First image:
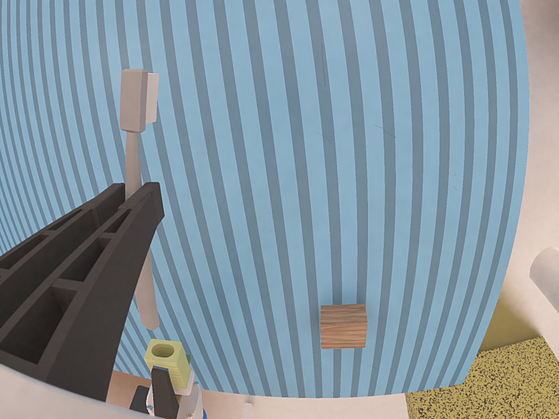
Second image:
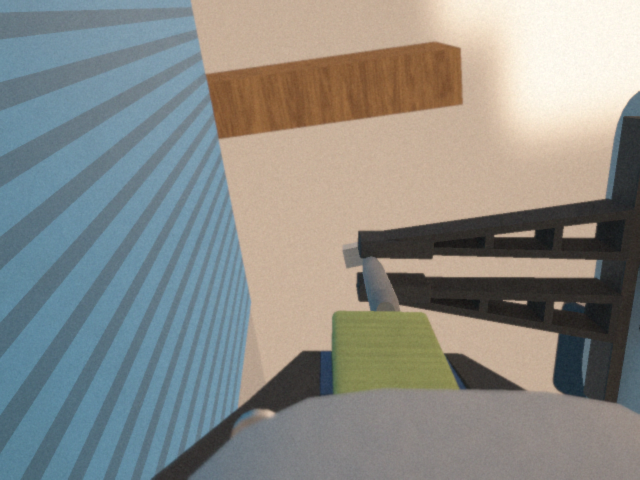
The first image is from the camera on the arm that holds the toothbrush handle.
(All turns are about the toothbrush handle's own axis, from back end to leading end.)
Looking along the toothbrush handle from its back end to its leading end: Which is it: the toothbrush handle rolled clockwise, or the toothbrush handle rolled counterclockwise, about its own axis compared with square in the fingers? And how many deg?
Clockwise, 13.7°
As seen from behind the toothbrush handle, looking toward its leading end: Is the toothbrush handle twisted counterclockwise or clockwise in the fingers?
Clockwise
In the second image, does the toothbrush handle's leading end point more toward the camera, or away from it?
Toward
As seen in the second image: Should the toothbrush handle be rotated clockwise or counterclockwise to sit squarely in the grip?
Clockwise
